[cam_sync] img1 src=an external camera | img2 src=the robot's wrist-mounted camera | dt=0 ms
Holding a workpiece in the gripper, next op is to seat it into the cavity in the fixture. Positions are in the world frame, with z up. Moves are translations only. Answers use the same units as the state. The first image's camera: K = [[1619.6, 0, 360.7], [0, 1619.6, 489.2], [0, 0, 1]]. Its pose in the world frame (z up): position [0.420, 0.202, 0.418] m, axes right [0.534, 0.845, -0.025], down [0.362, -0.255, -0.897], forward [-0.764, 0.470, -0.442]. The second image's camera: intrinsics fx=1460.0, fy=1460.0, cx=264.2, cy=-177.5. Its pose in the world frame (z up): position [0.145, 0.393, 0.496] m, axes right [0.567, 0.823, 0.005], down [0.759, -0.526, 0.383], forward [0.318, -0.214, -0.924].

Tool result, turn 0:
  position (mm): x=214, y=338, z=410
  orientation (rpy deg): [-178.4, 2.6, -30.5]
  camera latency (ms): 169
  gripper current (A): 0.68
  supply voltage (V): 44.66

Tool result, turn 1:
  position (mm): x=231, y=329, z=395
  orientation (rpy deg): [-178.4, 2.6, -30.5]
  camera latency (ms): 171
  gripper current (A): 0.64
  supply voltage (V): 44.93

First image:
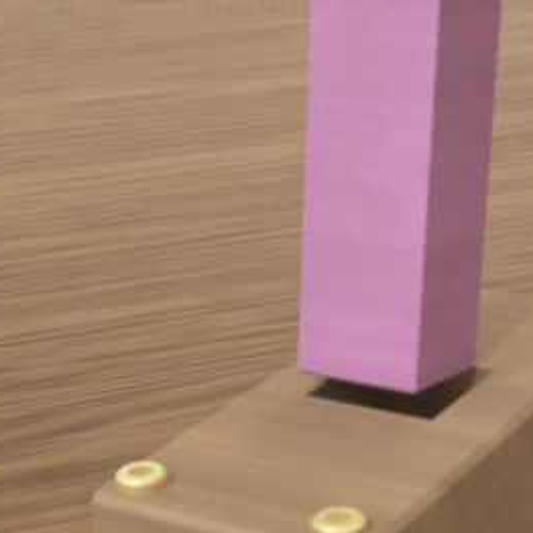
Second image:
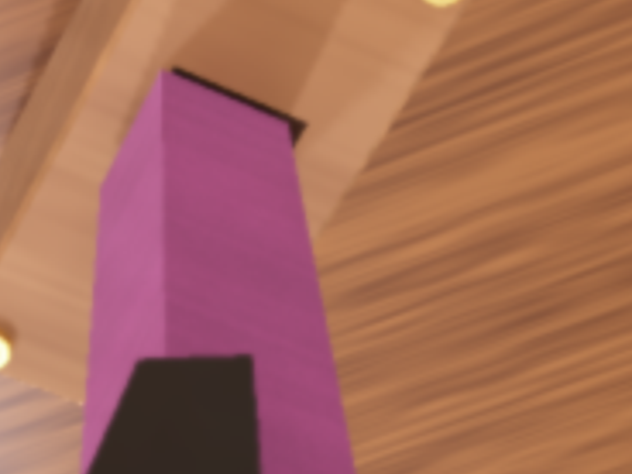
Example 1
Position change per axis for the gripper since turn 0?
x=17, y=-9, z=-15
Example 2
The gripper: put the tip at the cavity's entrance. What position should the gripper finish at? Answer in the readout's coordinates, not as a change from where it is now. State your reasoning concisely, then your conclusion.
Now at x=231, y=329, z=395
Move by x=2, y=1, z=-2
x: 231 + 2 = 233
y: 329 + 1 = 330
z: 395 - 2 = 393
So: x=233, y=330, z=393
